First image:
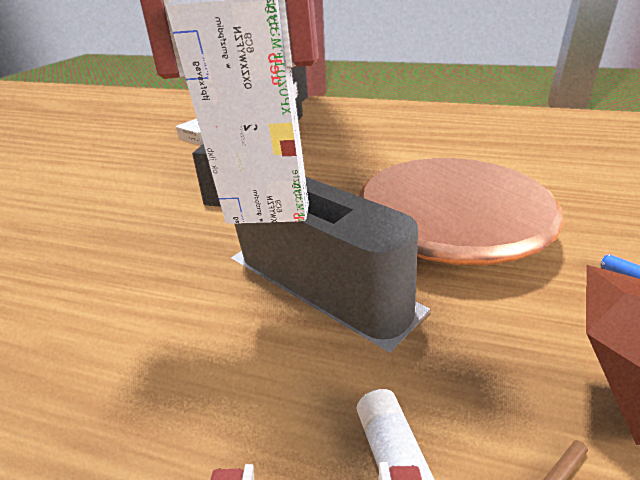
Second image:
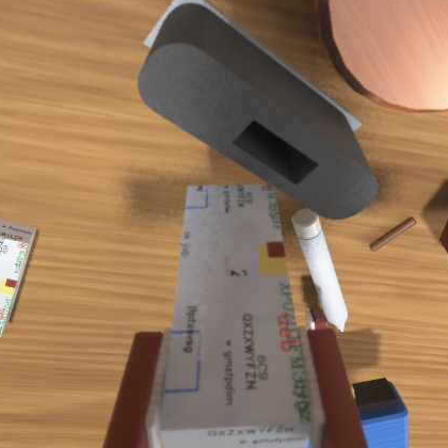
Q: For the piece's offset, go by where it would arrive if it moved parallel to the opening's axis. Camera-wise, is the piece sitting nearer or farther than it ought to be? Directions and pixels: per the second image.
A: farther

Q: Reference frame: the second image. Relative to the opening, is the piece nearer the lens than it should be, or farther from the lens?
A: Farther

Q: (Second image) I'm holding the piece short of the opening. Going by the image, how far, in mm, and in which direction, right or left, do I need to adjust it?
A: 18.8 mm, right

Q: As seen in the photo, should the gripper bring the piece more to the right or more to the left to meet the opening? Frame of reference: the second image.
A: It should bring it more to the right.

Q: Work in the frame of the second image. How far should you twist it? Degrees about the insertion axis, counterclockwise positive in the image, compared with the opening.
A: -38

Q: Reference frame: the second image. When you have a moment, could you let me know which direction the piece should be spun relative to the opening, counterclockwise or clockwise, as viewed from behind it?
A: Clockwise
